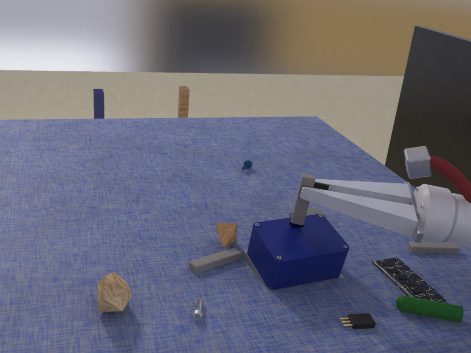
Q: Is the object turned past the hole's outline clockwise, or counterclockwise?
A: clockwise
